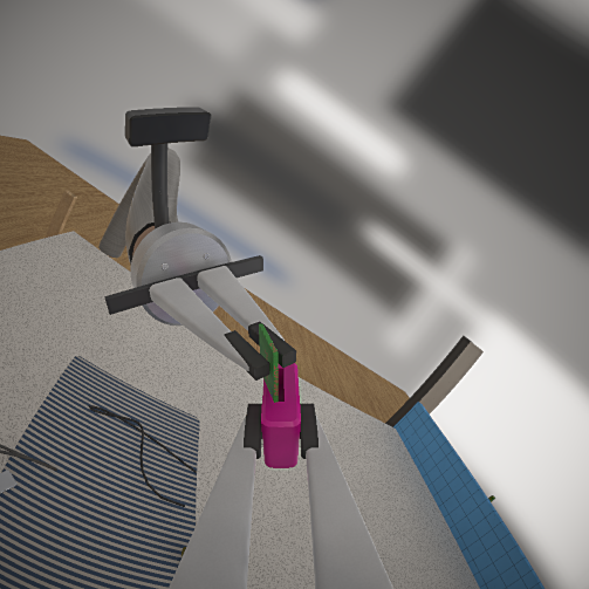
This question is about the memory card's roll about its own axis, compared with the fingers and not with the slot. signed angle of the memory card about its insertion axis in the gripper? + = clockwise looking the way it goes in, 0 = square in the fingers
+17°

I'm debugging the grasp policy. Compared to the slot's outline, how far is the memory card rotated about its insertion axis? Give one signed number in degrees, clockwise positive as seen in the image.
-19°

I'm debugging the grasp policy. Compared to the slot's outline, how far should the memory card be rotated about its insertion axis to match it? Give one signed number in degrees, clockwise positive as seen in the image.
19°

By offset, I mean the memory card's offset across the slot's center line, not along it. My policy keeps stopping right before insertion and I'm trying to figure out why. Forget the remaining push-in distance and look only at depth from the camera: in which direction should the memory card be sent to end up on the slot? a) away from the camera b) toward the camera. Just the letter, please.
a

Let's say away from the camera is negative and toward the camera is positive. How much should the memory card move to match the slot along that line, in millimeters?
-2.5 mm

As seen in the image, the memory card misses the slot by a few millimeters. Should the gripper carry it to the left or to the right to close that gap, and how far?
To the right, 5.7 mm

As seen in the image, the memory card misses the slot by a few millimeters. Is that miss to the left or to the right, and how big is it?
To the left, 5.7 mm

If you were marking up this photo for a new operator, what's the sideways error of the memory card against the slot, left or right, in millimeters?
Left, 5.7 mm
